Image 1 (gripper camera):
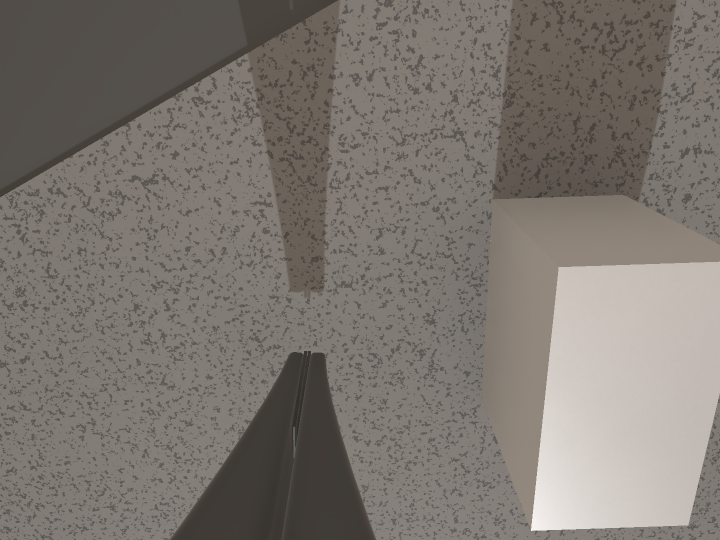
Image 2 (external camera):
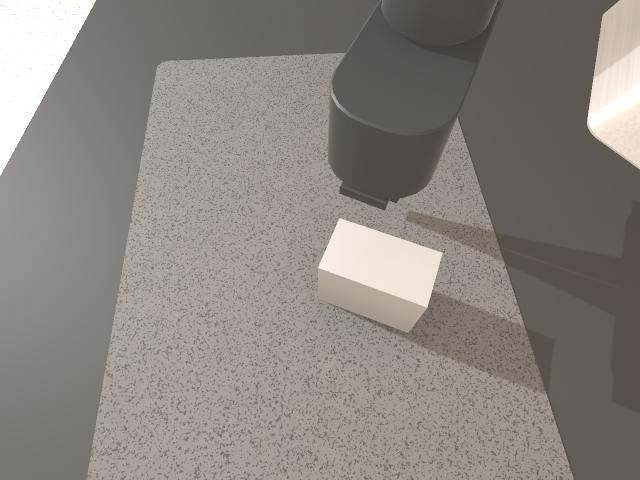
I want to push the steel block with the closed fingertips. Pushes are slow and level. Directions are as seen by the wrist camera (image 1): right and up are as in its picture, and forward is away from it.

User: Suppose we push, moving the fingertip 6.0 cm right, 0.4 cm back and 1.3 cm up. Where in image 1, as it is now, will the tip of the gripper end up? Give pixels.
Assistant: (549, 332)

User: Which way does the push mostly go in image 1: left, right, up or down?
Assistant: right

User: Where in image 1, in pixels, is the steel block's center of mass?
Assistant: (581, 347)

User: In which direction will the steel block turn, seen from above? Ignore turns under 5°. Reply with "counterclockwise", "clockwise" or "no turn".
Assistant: no turn

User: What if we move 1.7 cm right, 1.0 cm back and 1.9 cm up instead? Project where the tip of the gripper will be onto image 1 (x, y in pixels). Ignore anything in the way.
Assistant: (375, 310)

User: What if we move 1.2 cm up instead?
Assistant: (307, 336)
